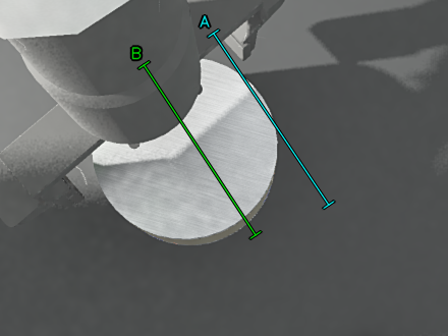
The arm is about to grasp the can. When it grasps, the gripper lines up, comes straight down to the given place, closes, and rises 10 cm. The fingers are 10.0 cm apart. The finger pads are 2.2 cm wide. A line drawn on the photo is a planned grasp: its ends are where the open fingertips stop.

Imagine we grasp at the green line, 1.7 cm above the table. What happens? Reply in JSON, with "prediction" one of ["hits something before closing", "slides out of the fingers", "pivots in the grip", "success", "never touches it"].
{"prediction": "success"}
